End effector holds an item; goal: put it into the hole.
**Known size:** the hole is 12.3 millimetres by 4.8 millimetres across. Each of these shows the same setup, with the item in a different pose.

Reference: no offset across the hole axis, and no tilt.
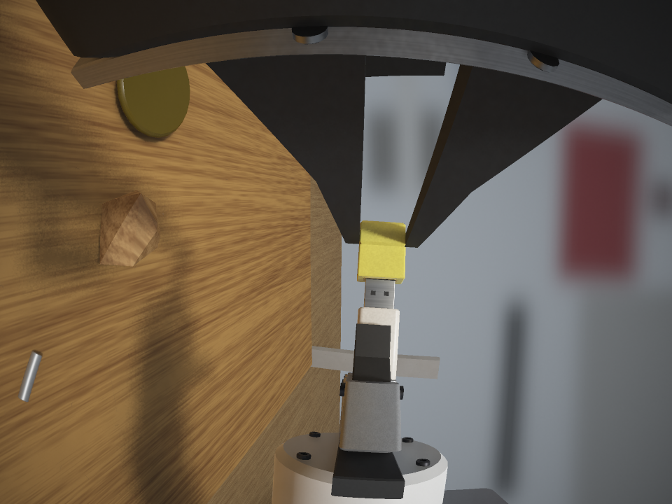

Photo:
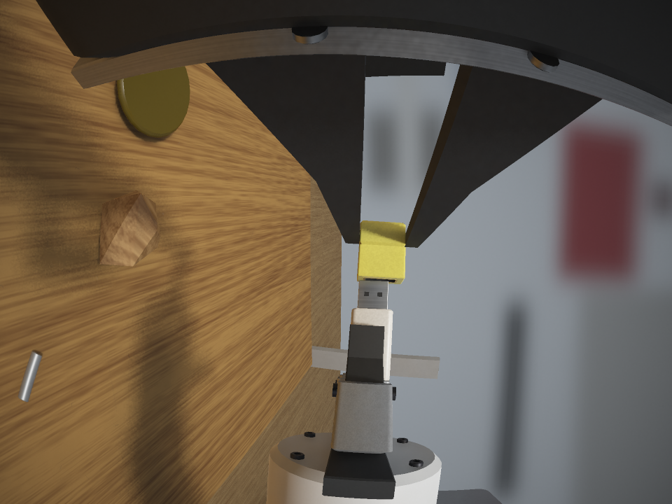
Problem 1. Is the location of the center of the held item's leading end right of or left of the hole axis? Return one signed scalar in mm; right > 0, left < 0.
-2

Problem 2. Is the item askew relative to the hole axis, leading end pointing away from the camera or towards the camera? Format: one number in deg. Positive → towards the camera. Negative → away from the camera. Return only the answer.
-1.2

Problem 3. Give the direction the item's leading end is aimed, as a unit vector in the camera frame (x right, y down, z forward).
[0.08, -0.94, 0.33]

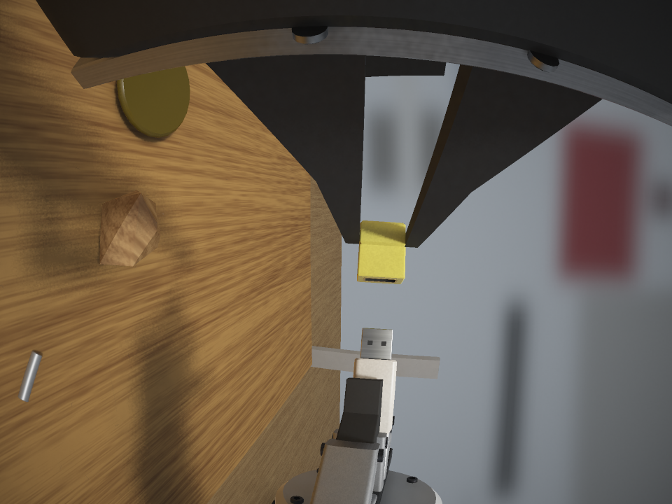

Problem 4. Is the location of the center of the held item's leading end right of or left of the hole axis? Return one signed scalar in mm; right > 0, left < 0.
0

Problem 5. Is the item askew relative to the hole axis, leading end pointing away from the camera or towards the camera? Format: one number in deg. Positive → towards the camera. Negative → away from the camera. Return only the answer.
-0.3

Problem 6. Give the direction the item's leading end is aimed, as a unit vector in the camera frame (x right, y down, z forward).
[0.08, -0.95, 0.31]

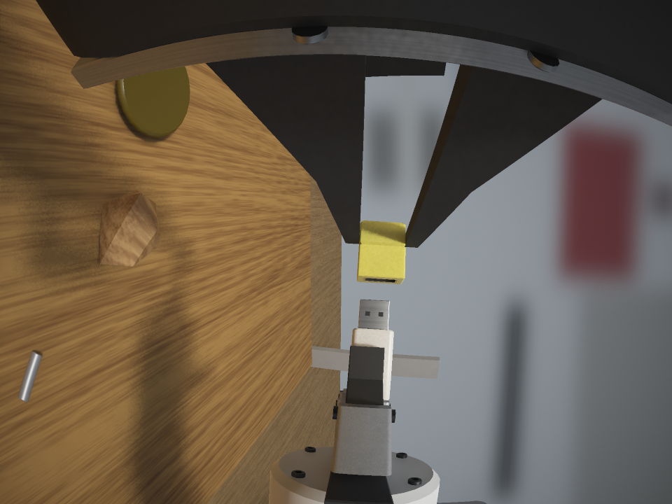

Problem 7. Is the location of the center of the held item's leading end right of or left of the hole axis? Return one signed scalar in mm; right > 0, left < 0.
-2

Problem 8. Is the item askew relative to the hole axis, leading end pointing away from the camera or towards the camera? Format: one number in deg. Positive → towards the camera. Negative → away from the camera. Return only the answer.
0.0

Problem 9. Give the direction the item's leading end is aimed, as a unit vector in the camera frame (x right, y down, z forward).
[0.08, -0.95, 0.31]

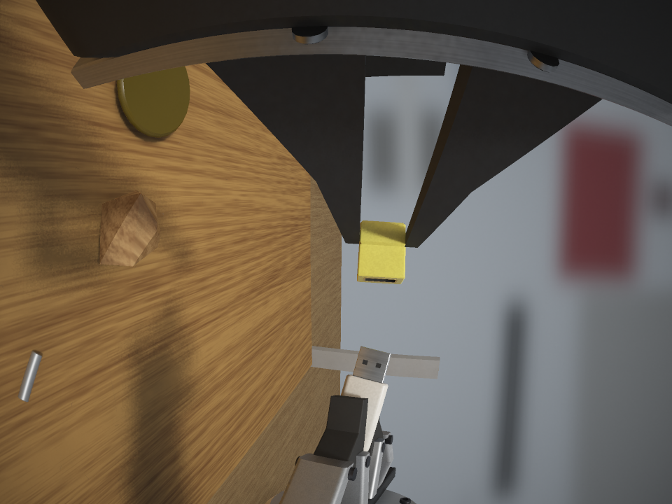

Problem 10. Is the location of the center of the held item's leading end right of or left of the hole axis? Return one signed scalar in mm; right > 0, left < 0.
0

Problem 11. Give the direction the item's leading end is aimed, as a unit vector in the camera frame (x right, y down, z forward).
[0.27, -0.92, 0.29]

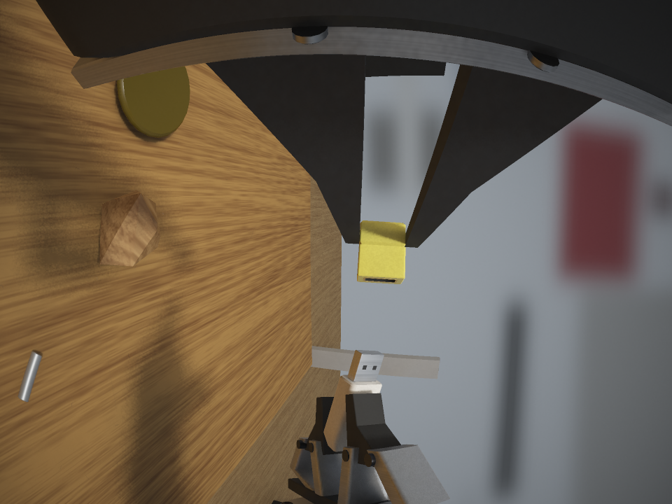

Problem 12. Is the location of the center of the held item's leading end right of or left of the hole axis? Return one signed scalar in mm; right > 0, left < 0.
-2

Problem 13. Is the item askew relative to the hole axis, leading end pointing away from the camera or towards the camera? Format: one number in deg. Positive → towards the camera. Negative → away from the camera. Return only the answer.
15.0

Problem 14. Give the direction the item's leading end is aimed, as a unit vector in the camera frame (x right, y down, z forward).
[0.26, -0.97, 0.02]

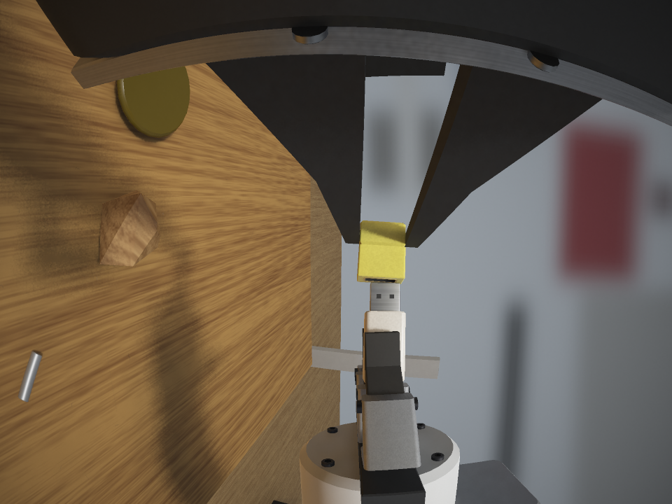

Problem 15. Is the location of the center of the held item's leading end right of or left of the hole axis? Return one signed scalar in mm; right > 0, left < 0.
2

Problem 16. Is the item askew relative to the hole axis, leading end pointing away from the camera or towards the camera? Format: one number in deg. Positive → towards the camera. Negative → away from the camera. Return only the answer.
1.1

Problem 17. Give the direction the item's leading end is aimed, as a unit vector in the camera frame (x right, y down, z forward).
[0.04, -0.96, 0.29]

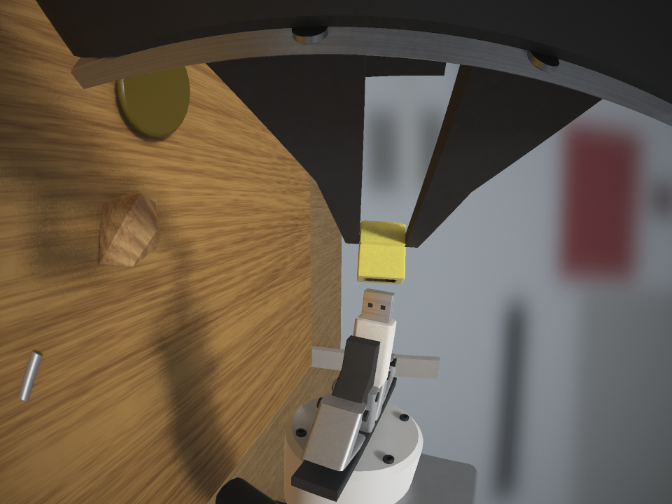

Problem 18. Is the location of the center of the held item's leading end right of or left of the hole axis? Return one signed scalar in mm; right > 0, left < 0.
0

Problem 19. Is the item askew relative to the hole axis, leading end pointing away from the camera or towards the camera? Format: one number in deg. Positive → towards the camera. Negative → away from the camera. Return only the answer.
26.0

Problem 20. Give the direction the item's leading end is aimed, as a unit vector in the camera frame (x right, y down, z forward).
[0.09, -0.98, -0.15]
